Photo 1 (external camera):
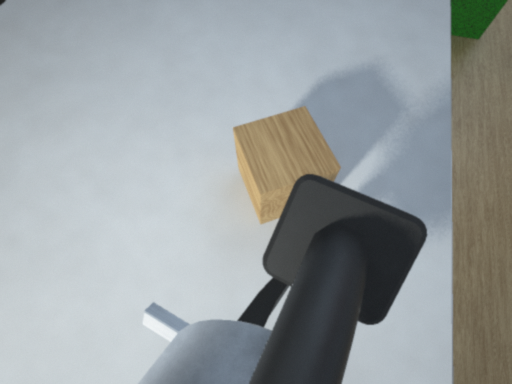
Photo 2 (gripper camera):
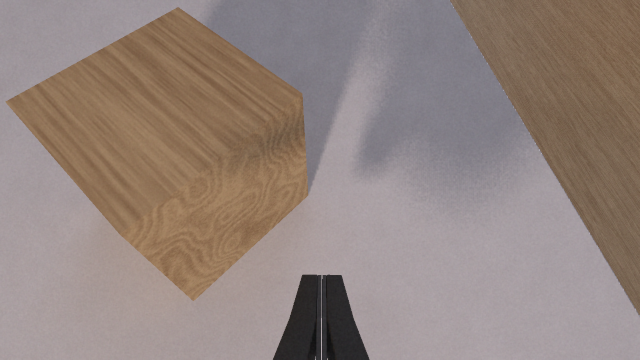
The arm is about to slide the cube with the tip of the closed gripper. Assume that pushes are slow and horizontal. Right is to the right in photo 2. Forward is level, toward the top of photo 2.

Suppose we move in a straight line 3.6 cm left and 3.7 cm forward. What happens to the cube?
It slides along with almost no turn.

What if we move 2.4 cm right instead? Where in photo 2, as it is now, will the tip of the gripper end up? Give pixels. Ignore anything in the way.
(407, 290)
